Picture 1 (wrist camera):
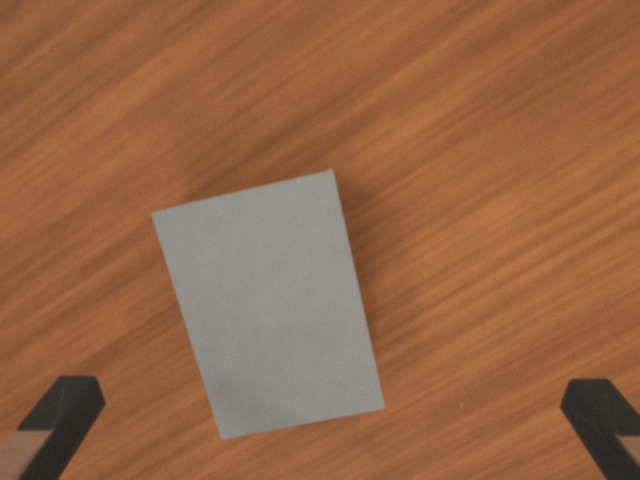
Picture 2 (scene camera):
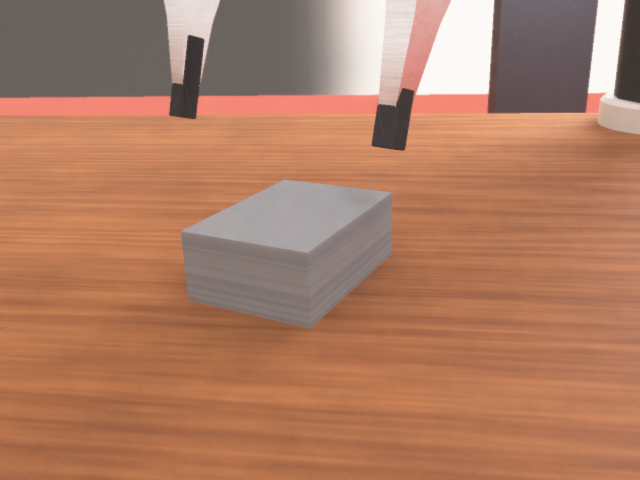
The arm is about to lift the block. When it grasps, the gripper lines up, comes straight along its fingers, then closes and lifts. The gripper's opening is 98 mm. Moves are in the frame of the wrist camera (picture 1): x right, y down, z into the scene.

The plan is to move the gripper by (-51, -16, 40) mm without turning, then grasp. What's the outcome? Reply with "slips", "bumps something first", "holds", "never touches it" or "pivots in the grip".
bumps something first

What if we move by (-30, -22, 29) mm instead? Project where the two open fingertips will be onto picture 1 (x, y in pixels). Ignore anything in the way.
(54, 274) and (392, 274)

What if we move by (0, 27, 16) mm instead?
(138, 469) and (522, 473)
